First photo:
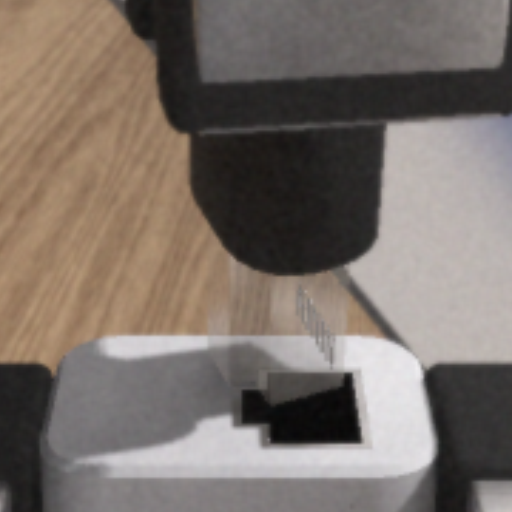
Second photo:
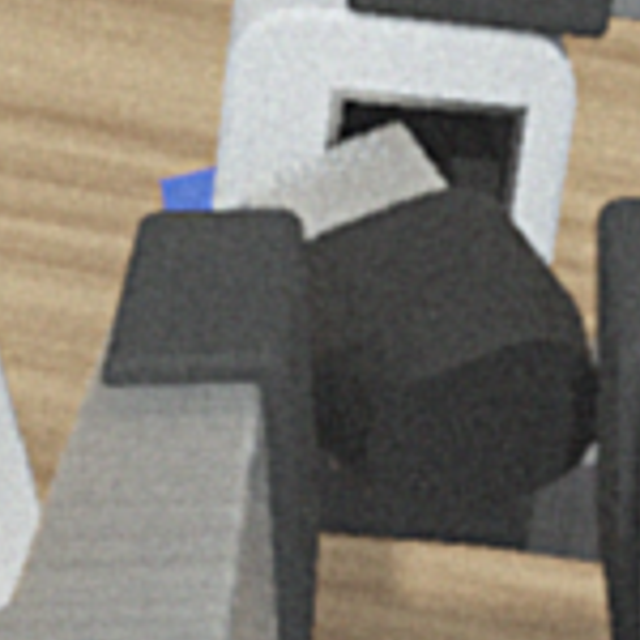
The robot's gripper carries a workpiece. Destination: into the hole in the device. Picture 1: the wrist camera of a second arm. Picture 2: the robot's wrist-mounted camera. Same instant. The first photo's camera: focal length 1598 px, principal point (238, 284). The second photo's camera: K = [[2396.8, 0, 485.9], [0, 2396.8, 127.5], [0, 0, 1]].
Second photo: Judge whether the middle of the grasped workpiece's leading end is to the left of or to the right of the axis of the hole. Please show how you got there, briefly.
Tip at (333, 190), hole at (423, 153)
Gap along the axis ≈ 1.8 mm
Pushed straight in, it lands at (333, 180)
Its miss has a component of 91.0 px to the left
Scale that way ≈ 14.3 px/mm
Offset = 91.0 / 14.3 = 6.4 mm
Answer: left
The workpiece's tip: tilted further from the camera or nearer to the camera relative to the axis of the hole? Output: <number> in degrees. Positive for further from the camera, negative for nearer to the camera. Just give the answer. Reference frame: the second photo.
-2
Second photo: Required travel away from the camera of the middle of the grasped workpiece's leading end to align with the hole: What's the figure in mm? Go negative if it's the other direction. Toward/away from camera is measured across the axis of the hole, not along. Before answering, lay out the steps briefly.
The second photo: tip at (333, 190), hole at (423, 153)
The first photo: tip at (279, 354), hole at (312, 406)
Let g be the gap along the axis, d the offset away from the second photo's camera, and s the offset to the right in the second photo
s ≈ -6.4 mm
In the second photo it looks 2.0 mm out along the axis: 0.4 g + 0.92 d + 0.04 s = 2.0
In the first photo it looks 4.4 mm out along the axis: 0.88 g - 0.09 d - 0.46 s = 4.4
Solving: g = 1.8 mm, d = 1.7 mm
Answer: -1.7
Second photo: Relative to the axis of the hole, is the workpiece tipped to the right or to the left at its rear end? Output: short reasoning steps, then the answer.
Tip at (333, 190)
30 mm back along its center line: (467, 404)
If it were straight, that would be at (332, 403)
The difference has a component of 135.0 px to the right
At about 17.19 px/mm, that's 135.0 / 17.19 = 7.9 mm
Its rear end leans asin(7.9 / 30) = 15° that way, so its tip points to the left
Answer: right
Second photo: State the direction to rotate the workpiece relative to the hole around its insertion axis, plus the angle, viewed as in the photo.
clockwise, 22°
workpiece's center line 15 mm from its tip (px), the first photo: (282, 212)
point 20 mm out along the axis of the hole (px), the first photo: (317, 176)
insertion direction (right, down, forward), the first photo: [0.00, 0.92, 0.40]
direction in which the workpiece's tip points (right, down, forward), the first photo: [0.00, 0.78, 0.63]
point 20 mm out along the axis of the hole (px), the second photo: (434, 281)
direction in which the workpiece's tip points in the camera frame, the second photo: [-0.32, -0.39, 0.86]
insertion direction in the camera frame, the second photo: [-0.06, -0.39, 0.92]
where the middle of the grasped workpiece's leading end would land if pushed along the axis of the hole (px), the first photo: (278, 373)
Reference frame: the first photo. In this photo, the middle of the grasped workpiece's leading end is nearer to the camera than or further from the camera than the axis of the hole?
further
